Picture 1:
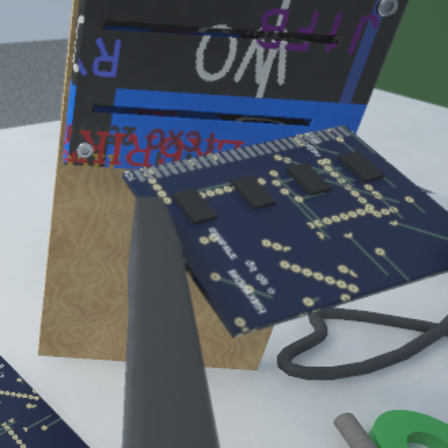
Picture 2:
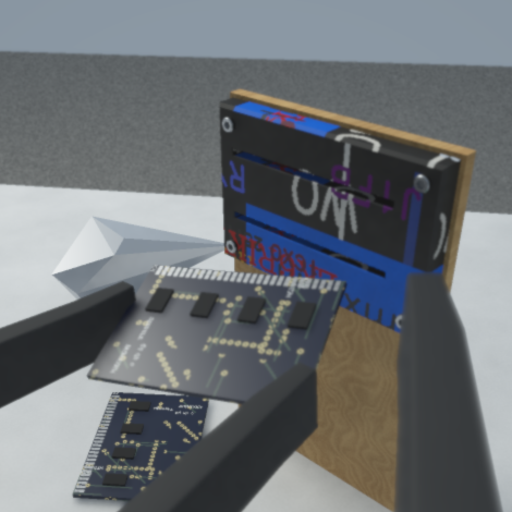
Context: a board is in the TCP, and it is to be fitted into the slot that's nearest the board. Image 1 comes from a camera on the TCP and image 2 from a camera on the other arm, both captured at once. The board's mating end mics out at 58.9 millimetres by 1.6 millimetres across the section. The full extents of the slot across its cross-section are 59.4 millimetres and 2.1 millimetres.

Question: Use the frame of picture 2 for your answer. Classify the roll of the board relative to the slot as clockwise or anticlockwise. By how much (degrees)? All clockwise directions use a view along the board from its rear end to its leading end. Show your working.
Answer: Across its leading end, its midline runs from (157, 266) to (343, 282)
Matched to the slot, that would run from (155, 261) to (344, 287)
So it's rolled about 4° anticlockwise
So: anticlockwise, 4°
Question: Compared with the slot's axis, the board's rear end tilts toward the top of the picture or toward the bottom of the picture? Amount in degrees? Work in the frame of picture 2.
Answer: down, 26°
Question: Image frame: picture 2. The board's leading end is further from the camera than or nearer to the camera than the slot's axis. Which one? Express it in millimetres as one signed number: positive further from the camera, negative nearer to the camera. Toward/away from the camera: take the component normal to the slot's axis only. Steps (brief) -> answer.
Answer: Picture 2: leading end at (245, 274), slot at (303, 242)
Picture 1: leading end at (238, 149), slot at (202, 115)
Let g be the gap along the axis, d the offset away from picture 2's camera, and s the offset downward in picture 2
s ≈ 0.0 mm
In picture 2 it looks 18.4 mm out along the axis: 0.72 g + 0.69 d = 18.4
In picture 1 it looks 1.6 mm across the axis (right is positive): -0.99 d - 0.11 s = 1.6
Solving: g = 27.1 mm, d = -1.6 mm
So: -1.6
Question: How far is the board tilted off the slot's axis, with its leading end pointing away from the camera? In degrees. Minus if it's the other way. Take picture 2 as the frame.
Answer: 7
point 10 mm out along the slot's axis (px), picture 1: (211, 128)
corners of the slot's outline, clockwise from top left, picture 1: (95, 105), (311, 119), (308, 126), (94, 112)
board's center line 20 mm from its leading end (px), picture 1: (293, 208)
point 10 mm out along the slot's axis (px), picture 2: (282, 254)
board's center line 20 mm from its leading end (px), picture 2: (219, 326)
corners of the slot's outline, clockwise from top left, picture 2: (235, 212), (383, 271), (382, 278), (235, 218)
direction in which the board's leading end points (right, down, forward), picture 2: [0.34, -0.74, 0.58]
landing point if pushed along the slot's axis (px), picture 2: (306, 240)
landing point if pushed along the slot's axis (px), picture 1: (207, 112)
